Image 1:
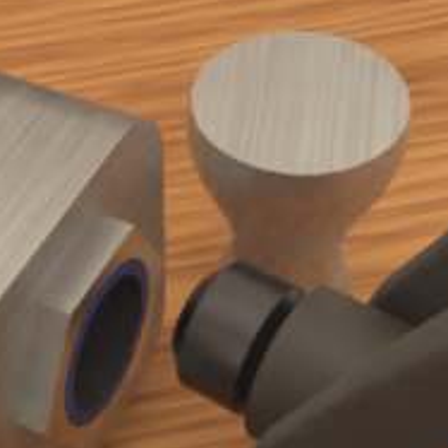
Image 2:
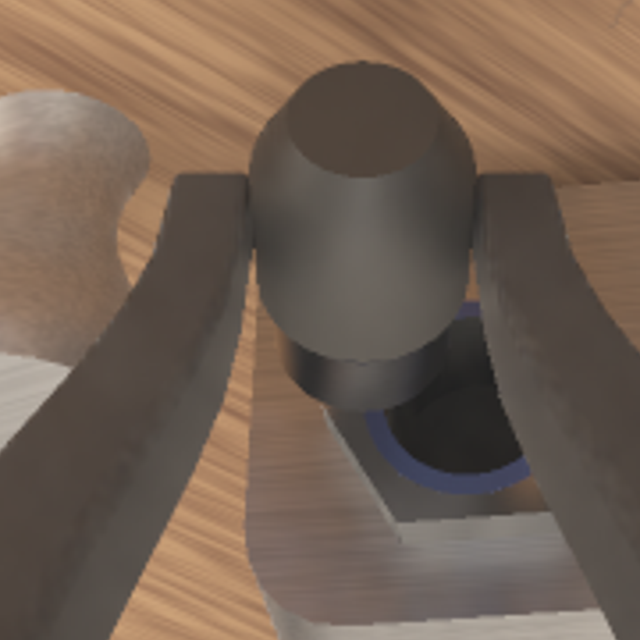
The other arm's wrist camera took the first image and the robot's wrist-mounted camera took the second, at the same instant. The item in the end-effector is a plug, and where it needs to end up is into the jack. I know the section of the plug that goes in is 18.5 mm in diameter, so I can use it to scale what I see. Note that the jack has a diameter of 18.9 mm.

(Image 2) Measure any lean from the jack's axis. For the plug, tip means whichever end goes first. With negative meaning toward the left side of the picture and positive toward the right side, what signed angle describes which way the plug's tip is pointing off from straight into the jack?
-8°
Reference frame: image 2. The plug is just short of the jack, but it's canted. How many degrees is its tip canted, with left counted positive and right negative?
+8°
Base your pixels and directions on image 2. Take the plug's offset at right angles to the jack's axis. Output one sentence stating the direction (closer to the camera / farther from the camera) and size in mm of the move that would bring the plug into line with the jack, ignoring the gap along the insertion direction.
Move it 3 mm closer to the camera.
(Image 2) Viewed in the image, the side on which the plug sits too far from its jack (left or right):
Left
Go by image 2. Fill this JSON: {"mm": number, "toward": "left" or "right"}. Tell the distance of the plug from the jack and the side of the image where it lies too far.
{"mm": 10, "toward": "left"}
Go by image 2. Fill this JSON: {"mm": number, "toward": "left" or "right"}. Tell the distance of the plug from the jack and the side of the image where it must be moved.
{"mm": 10, "toward": "right"}
